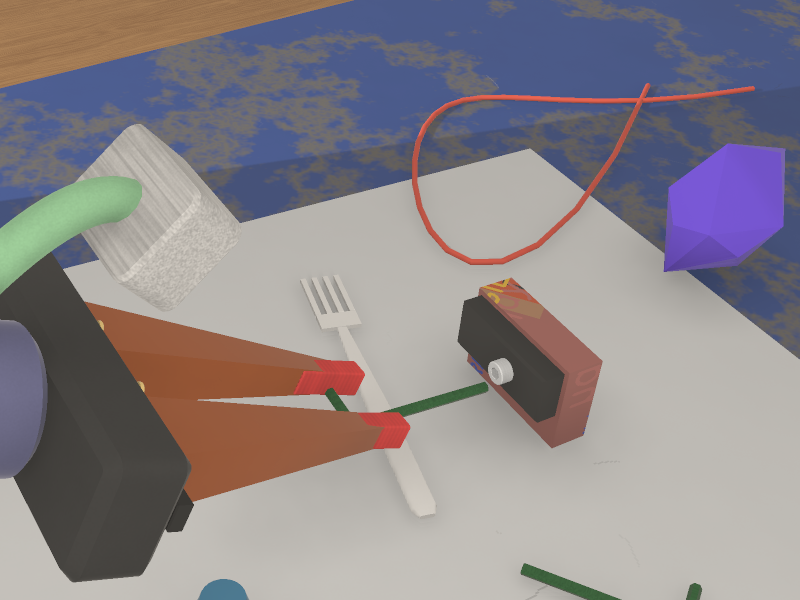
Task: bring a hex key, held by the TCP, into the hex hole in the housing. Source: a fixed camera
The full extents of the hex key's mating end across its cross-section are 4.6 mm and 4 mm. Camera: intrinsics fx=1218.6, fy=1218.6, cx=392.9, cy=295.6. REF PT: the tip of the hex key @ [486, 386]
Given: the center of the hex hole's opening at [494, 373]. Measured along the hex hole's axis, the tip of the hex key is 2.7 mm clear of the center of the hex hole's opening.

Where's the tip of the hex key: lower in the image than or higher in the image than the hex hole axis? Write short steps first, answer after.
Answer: Tip at [486, 386], hex hole at [494, 373]
Gap along the axis ≈ 2.7 mm
Pushed straight in, it lands at [491, 384]
Its miss has a component of 9.6 px toward the bottom of the picture
Scale that way ≈ 2.49 px/mm
Offset = 9.6 / 2.49 = 3.9 mm
Answer: Lower
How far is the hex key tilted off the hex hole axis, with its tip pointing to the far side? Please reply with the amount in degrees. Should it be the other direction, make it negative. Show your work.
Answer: If it were straight, the hex key would be seen about 59° from end-on
It's seen about 61° from end-on
Its tail end leans 61 - 59 = 2° to the far side, so its tip points to the near side
Answer: -2
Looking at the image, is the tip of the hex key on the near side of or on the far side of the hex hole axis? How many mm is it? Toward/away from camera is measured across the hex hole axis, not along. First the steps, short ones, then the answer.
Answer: Tip at [486, 386], hex hole at [494, 373]
Gap along the axis ≈ 2.7 mm
Pushed straight in, it lands at [491, 384]
Its miss has a component of 7.0 px to the far side
Scale that way ≈ 1.29 px/mm
Offset = 7.0 / 1.29 = 5.4 mm
Answer: 5.4 mm to the far side
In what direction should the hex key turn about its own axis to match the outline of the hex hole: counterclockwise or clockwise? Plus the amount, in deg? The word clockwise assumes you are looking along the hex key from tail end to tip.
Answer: Hard to tell from this view: somewhere between 11 deg clockwise and 28 deg counterclockwise. A closer look or another angle would help.
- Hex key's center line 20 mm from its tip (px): [443, 399]
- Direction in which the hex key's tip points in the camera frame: [0.88, -0.22, 0.43]
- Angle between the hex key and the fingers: 23 deg
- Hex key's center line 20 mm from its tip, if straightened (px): [445, 401]
